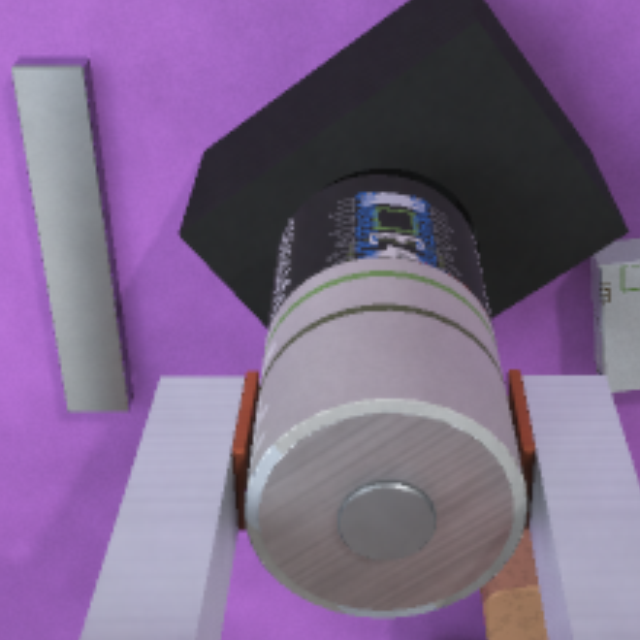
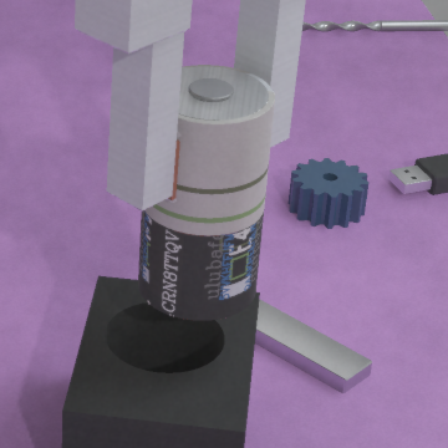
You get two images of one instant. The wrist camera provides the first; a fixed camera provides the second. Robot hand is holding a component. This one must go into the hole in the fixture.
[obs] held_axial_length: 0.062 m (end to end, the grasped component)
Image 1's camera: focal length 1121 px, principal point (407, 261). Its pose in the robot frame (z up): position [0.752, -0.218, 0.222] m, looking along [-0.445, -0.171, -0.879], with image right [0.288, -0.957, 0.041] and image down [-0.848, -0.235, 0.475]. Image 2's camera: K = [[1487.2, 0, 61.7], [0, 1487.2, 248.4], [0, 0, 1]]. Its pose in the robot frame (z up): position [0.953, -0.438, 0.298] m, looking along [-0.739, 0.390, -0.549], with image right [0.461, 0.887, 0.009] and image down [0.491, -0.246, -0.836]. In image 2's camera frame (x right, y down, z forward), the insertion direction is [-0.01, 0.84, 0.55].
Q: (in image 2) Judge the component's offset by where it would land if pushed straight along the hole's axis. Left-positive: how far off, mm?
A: -8 mm
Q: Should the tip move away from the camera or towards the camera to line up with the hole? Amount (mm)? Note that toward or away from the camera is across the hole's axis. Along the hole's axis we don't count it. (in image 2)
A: 5 mm away
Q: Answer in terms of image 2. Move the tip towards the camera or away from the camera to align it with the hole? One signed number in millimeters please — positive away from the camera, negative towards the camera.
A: 5
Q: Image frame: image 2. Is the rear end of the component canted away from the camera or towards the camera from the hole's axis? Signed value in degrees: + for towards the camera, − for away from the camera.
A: 0
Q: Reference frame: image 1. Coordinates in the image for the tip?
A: (377, 265)
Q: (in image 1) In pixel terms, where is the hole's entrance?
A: (384, 254)
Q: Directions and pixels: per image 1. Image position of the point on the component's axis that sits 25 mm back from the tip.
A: (380, 348)
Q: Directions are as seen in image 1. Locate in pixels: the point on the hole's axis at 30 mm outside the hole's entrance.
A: (388, 342)
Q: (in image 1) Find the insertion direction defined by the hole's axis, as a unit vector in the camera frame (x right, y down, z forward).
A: [-0.04, -0.48, 0.88]
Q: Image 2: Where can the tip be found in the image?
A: (196, 287)
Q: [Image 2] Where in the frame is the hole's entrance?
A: (164, 336)
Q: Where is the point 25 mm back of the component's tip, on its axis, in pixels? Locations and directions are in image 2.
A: (202, 211)
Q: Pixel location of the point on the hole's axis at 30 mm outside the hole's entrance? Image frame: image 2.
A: (170, 250)
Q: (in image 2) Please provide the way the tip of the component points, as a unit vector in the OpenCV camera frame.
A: [-0.01, 0.84, 0.55]
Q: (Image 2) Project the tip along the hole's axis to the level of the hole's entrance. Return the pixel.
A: (192, 348)
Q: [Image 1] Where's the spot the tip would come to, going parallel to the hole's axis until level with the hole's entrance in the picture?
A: (375, 209)
